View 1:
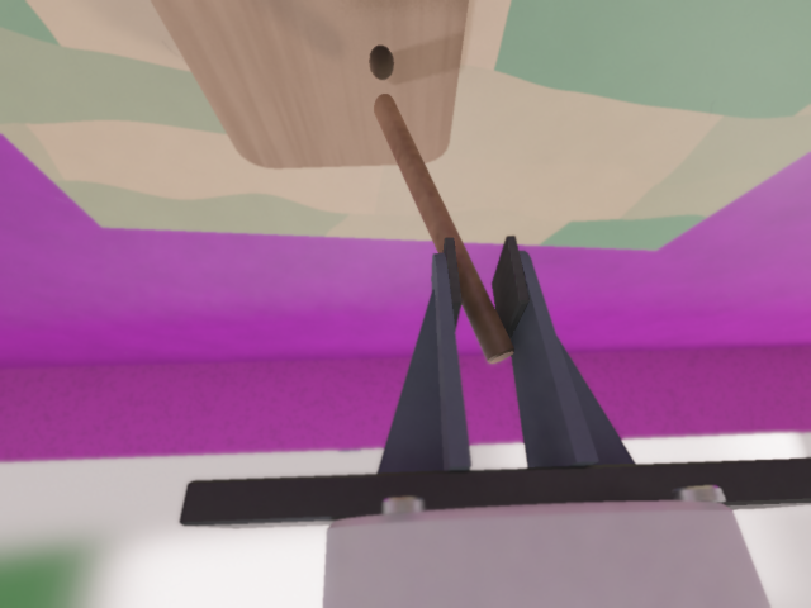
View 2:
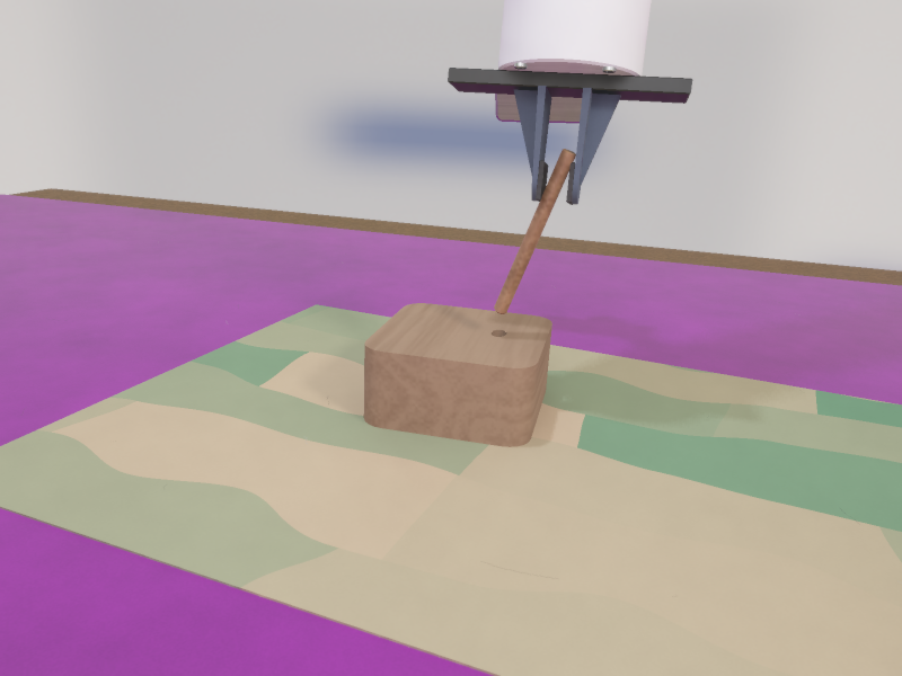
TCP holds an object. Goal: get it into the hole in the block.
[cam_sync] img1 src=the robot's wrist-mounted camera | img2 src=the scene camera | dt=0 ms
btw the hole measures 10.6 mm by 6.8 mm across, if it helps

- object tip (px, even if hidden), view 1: (384, 107)
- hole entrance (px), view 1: (381, 63)
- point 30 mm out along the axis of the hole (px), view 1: (383, 151)
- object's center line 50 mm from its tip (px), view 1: (456, 260)
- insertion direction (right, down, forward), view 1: [-0.03, -0.94, 0.34]
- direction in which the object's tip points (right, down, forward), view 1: [-0.35, -0.88, 0.33]
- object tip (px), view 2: (500, 310)
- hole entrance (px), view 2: (498, 333)
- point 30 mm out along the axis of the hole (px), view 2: (503, 268)
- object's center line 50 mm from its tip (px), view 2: (545, 206)
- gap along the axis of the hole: 11.8 mm
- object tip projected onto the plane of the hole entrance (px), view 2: (498, 335)
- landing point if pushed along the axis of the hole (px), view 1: (383, 75)
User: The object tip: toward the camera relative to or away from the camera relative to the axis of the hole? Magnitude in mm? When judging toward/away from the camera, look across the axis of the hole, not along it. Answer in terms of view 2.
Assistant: toward, 3.7 mm
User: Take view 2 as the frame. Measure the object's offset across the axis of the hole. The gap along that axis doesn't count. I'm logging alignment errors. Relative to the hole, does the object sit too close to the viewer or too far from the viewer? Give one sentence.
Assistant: It sits too close to the viewer.
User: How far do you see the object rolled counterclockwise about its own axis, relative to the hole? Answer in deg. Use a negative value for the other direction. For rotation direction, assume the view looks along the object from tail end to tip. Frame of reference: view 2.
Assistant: 5
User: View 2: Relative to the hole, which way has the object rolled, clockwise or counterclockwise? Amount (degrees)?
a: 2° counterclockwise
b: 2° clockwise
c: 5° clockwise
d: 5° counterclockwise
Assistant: d
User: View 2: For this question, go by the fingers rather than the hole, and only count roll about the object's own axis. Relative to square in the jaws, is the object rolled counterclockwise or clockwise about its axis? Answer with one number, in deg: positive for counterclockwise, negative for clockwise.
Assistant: 6
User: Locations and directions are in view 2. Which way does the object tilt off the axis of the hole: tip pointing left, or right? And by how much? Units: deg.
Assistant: left, 19°
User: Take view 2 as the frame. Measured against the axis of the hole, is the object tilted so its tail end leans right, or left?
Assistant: right
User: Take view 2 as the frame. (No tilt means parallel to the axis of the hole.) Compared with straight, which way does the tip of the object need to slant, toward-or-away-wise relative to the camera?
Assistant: Toward the camera
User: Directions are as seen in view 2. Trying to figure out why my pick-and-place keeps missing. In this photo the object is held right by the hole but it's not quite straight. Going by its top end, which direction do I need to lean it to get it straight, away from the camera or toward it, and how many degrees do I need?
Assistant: Away from the camera, 2°
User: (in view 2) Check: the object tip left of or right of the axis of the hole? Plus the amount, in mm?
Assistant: left, 0.2 mm
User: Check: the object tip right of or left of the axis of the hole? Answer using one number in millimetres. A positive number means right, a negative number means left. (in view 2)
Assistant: -0.2
